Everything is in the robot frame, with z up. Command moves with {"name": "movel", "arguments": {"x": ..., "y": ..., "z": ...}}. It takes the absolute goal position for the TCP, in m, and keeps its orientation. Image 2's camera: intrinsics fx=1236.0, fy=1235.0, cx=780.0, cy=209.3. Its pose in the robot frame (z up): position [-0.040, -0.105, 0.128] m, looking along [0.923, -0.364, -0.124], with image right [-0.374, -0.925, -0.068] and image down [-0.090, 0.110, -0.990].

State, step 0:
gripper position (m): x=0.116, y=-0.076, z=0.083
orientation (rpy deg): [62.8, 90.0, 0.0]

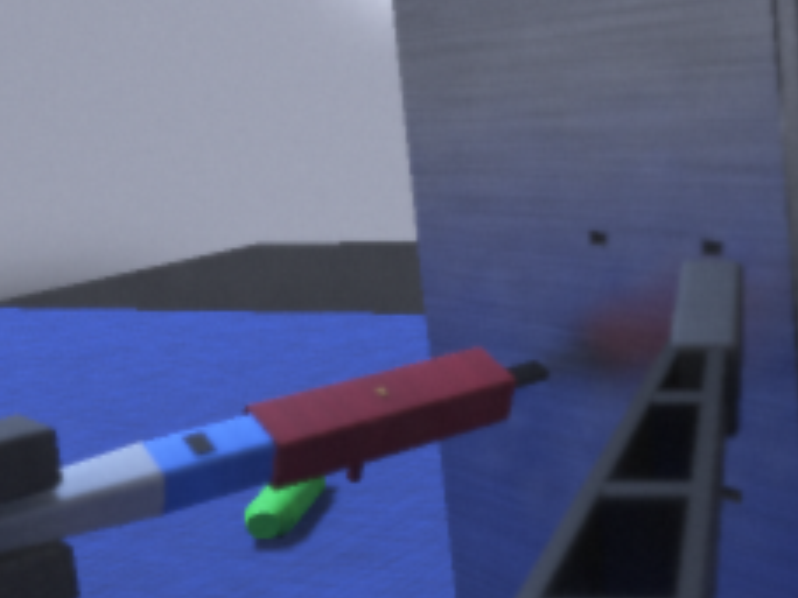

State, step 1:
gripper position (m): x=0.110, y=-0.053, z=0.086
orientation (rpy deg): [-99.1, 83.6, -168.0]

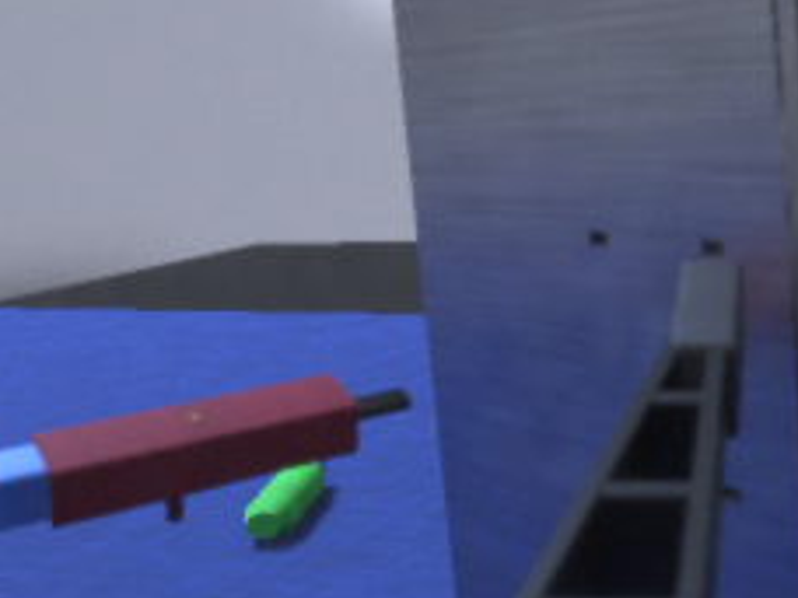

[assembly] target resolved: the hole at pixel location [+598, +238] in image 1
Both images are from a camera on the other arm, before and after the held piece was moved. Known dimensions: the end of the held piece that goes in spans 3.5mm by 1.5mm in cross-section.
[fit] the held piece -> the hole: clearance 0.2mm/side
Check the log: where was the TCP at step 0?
x=0.116, y=-0.076, z=0.083
